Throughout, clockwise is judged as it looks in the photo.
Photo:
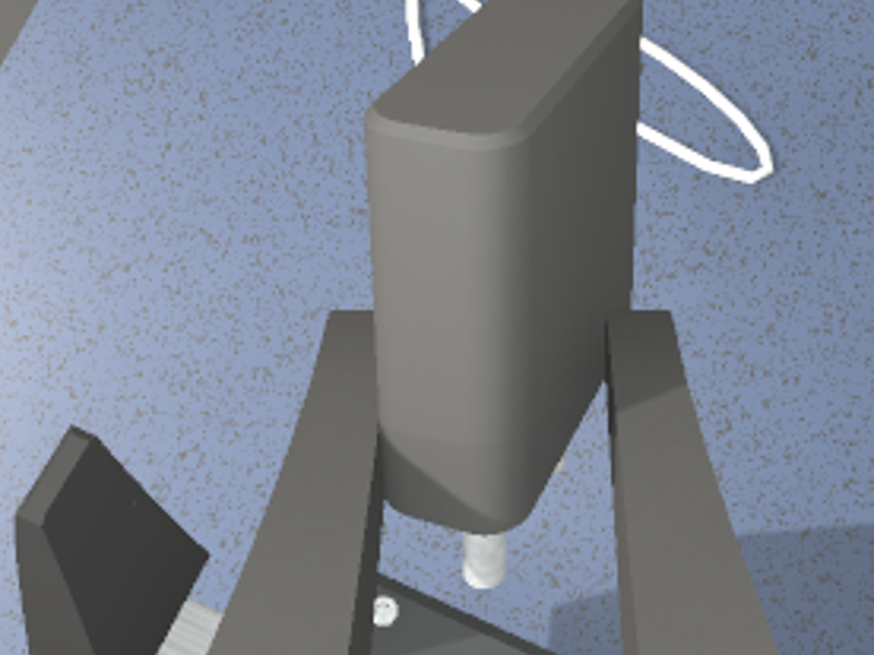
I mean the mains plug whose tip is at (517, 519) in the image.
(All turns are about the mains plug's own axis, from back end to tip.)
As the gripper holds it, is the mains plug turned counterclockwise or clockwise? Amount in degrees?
21 degrees clockwise
